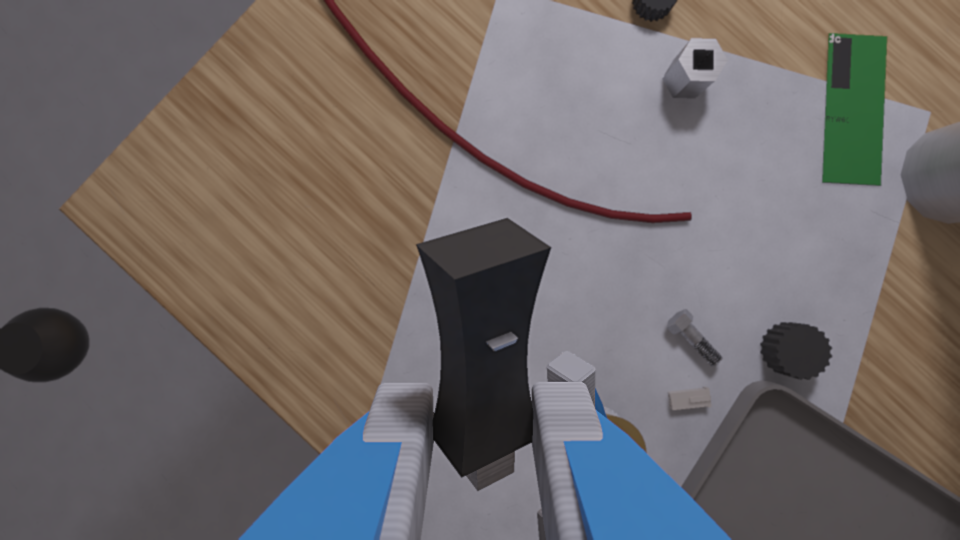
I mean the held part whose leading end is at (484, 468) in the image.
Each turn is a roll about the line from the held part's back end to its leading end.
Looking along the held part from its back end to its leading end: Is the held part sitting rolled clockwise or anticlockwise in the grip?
Anticlockwise
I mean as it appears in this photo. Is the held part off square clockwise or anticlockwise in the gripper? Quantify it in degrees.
32 degrees anticlockwise
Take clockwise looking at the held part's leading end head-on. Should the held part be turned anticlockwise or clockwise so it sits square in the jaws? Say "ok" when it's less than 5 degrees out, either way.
Anticlockwise
